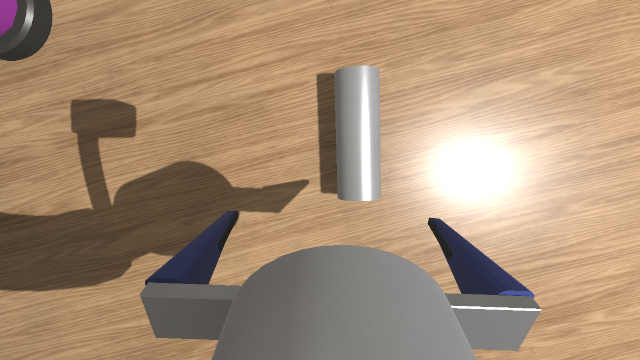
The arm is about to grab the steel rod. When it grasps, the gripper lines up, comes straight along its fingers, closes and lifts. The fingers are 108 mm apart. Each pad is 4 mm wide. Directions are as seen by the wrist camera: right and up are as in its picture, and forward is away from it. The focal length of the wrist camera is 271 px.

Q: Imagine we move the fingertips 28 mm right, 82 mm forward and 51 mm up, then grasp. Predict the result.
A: It slips out of the fingers as they lift.

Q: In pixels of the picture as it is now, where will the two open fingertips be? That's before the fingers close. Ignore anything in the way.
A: (299, 142) and (423, 147)
